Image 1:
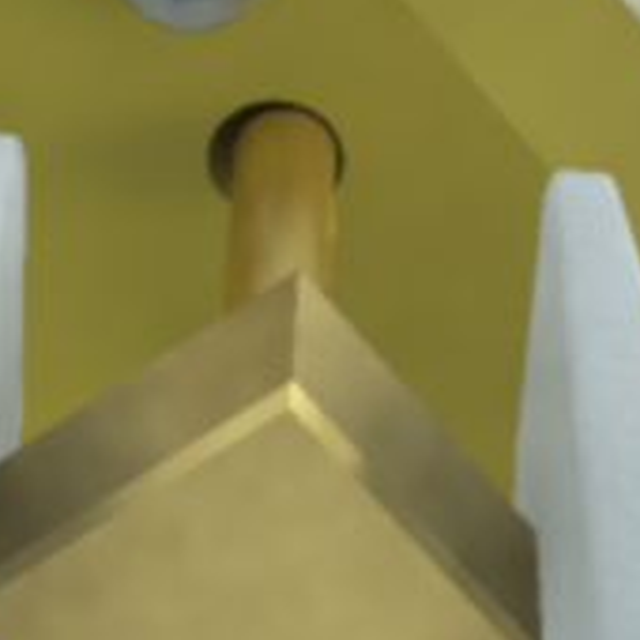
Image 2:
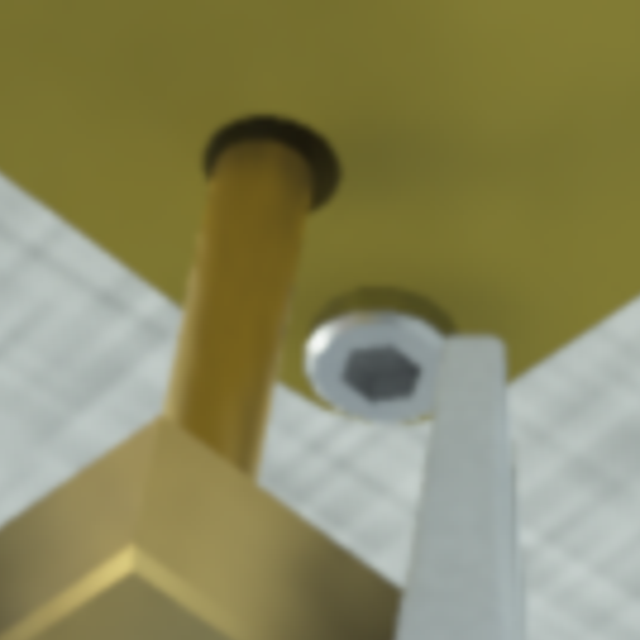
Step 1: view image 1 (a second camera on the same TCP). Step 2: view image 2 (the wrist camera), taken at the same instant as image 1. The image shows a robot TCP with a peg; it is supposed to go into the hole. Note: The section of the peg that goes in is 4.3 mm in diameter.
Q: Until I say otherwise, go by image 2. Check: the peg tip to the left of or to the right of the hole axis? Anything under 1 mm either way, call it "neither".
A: neither

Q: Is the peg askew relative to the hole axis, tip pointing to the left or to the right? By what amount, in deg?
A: 0°

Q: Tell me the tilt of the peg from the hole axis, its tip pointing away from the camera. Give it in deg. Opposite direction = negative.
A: 0
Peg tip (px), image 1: (285, 153)
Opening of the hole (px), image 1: (275, 160)
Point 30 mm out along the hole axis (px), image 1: (245, 591)
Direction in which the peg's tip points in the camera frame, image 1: [0.05, -0.48, 0.88]
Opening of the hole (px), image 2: (272, 167)
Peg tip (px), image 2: (263, 178)
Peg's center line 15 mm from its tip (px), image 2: (215, 415)
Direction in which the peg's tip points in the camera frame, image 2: [-0.02, -0.66, 0.75]
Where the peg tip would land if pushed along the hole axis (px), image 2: (263, 175)
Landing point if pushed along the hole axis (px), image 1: (285, 151)
